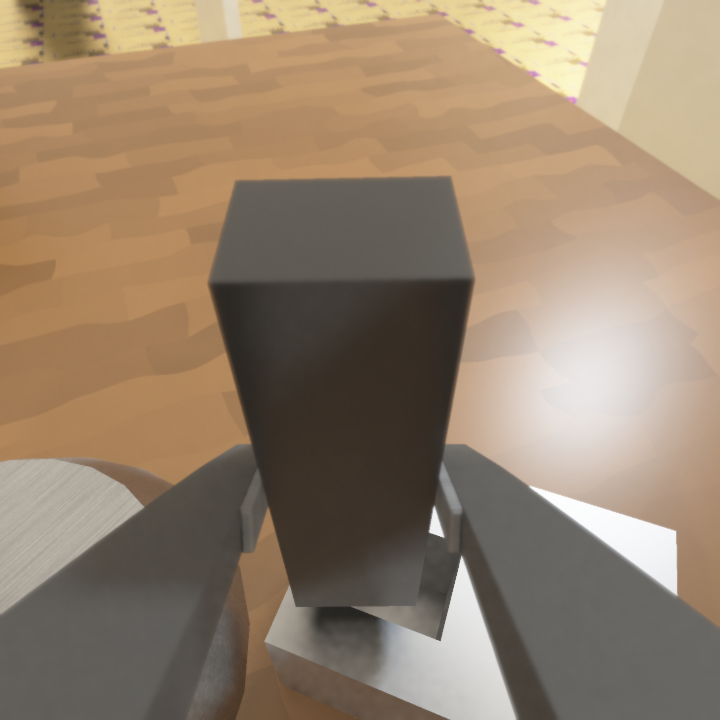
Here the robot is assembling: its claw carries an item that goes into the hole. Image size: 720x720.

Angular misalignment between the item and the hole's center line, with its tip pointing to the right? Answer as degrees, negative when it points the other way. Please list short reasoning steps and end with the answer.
Tip at (355,562)
50 mm back along its center line: (349,415)
If it were straight, that would be at (357,416)
The difference has a component of 8.0 px to the left
At about 7.19 px/mm, that's 8.0 / 7.19 = 1.1 mm
Its rear end leans asin(1.1 / 50) = 1° that way, so its tip points to the right
Answer: +1

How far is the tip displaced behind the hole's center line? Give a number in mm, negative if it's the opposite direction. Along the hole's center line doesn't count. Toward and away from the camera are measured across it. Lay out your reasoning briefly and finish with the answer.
Tip at (355,562), hole at (391,567)
Gap along the axis ≈ 8.9 mm
Pushed straight in, it lands at (355,579)
Its miss has a component of 15.3 px toward the viewer
Scale that way ≈ 4.56 px/mm
Offset = 15.3 / 4.56 = 3.4 mm
Answer: -3.4

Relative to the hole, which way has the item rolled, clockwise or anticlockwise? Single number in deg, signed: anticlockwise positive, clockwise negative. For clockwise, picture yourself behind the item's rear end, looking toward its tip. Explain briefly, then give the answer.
Across its tip, its midline runs from (298,563) to (412,562)
Matched to the hole, that would run from (303,544) to (410,582)
So it's rolled about 21° anticlockwise
Answer: +21

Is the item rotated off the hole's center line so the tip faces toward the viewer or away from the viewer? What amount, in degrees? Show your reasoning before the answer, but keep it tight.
If it were straight, the item would be seen about 22° from end-on
It's seen about 23° from end-on
Its rear end leans 23 - 22 = 1° away from the viewer, so its tip points toward the viewer
Answer: Toward, 1 degree
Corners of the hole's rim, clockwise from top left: (349,505), (464,544), (440,641), (313,592)
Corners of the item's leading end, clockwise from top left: (301,523), (409,522), (415,606), (295,607)
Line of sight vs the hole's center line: 22 degrees
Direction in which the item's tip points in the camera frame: [0.02, 0.68, 0.74]
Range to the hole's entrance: 13.1 cm
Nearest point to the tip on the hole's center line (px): (393,550)
